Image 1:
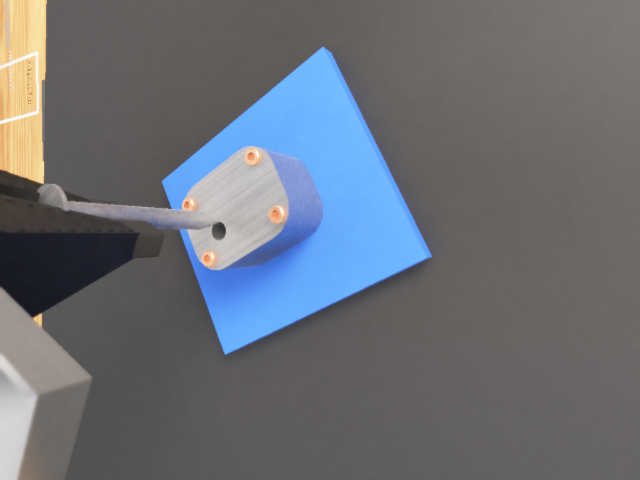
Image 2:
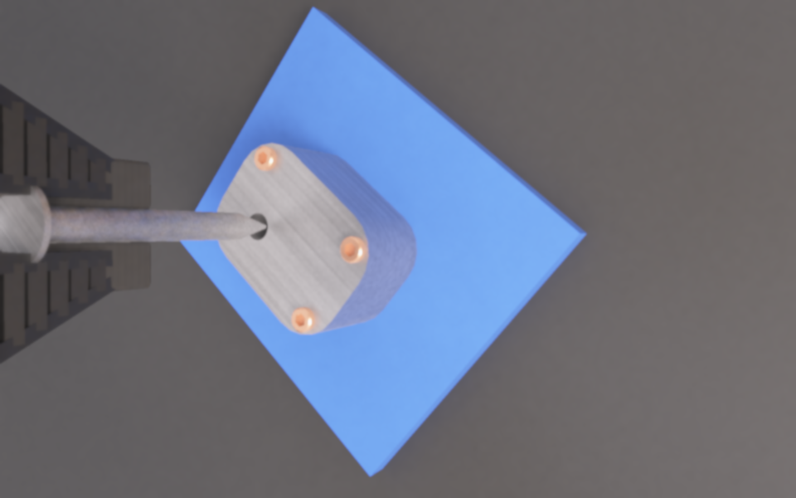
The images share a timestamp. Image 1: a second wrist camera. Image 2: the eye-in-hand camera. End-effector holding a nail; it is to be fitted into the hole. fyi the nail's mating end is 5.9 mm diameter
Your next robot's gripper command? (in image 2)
Shift the nail 3 mm farther from the camera. Then guide it straight in.
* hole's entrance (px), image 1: (218, 231)
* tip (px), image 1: (218, 221)
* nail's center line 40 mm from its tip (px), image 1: (107, 215)
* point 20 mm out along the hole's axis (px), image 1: (171, 230)
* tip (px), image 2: (264, 226)
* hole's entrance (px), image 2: (257, 226)
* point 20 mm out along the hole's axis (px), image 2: (189, 225)
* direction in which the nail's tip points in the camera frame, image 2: [0.48, -0.02, 0.87]
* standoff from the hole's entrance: 1 mm
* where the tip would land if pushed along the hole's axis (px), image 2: (268, 226)
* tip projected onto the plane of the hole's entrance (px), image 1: (221, 221)
